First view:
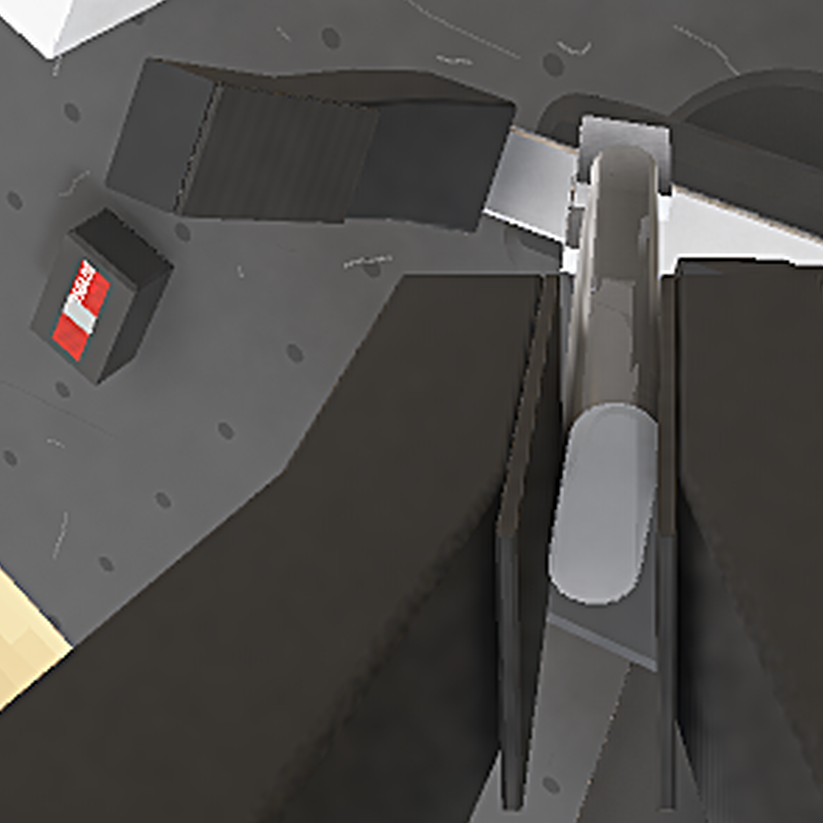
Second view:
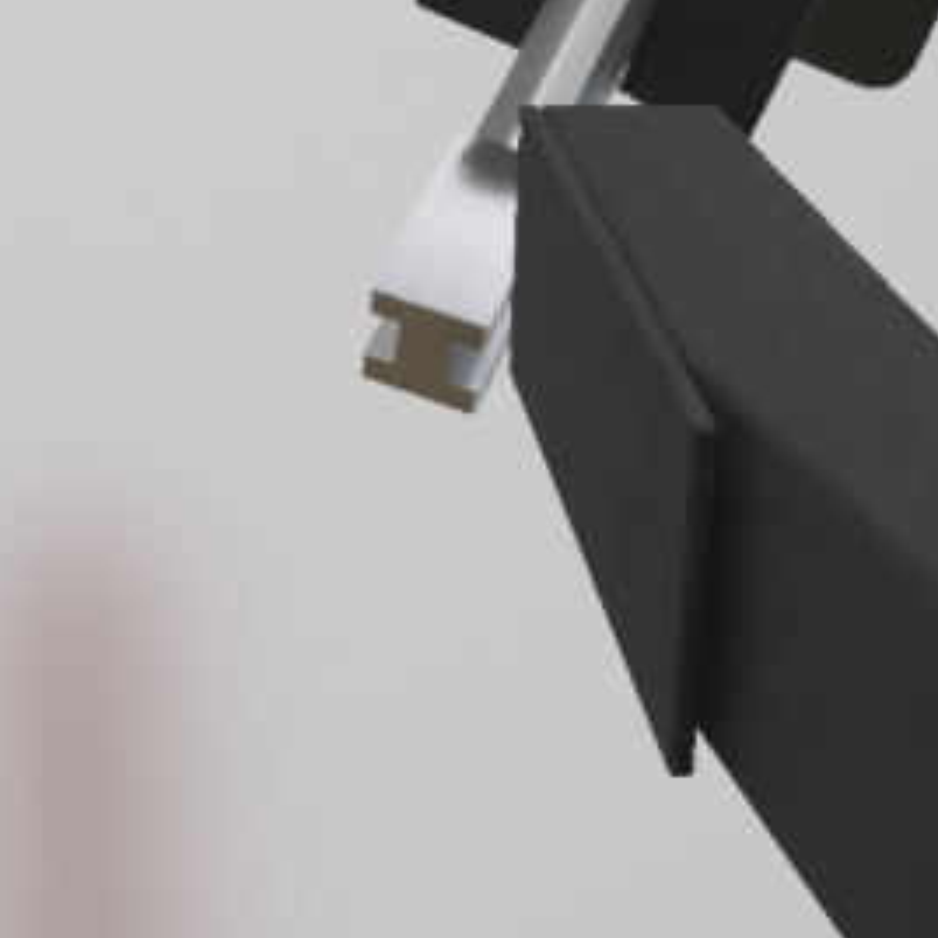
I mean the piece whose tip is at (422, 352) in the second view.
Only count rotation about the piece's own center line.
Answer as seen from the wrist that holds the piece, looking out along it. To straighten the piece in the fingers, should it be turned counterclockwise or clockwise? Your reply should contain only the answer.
Counterclockwise
